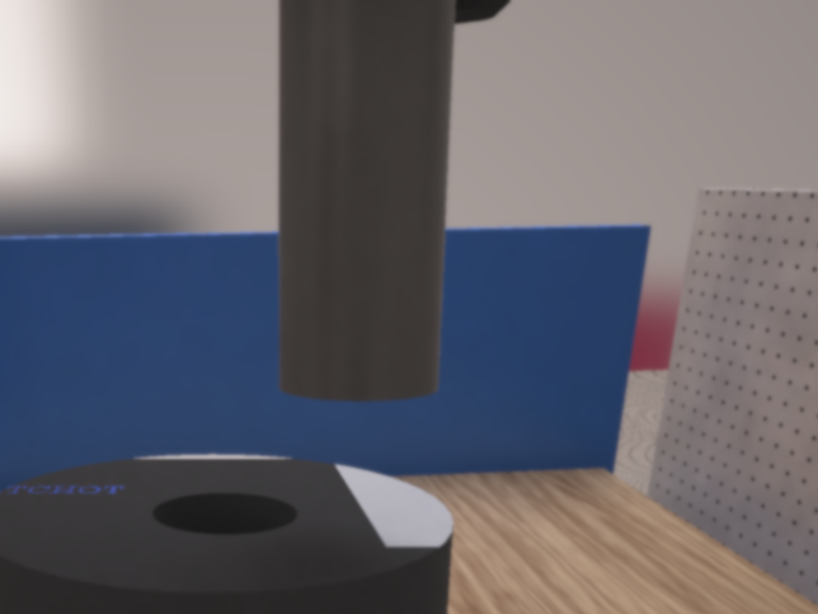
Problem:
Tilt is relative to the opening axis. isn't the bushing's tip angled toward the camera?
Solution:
no
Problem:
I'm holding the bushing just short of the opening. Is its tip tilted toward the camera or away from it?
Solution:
Away from the camera.
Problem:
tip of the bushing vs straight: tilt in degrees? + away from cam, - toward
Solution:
+2°
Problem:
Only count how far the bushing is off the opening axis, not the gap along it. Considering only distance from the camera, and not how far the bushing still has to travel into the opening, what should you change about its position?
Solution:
Move it farther from the camera
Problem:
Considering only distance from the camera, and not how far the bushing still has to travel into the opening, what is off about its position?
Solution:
It is too close to the camera
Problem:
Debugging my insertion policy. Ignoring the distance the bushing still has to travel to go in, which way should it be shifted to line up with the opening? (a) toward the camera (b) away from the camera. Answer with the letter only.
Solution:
b
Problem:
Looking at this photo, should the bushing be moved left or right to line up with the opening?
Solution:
It should be moved left.
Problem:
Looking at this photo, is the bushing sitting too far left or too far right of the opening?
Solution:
It's sitting too far right.
